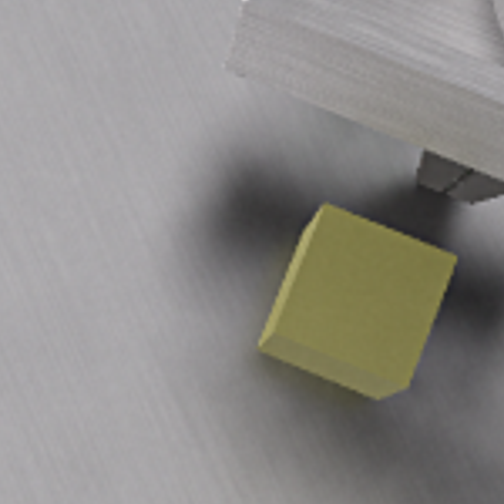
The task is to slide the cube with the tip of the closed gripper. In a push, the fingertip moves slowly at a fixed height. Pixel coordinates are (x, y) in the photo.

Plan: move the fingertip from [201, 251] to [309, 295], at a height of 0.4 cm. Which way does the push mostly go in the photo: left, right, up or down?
right

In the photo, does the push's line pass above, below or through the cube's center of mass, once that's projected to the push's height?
Through it

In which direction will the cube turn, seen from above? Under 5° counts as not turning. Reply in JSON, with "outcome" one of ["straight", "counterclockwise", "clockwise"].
{"outcome": "straight"}
